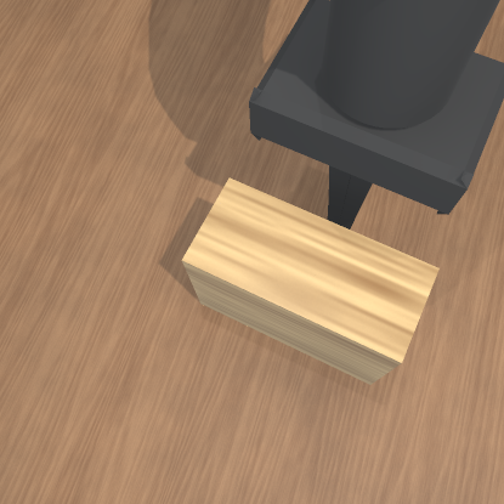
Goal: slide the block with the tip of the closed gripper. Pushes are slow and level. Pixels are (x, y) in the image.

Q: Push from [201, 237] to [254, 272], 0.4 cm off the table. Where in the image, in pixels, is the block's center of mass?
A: [304, 288]

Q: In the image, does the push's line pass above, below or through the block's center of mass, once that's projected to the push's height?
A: Through it

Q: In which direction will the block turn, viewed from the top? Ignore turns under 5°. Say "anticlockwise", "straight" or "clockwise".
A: straight
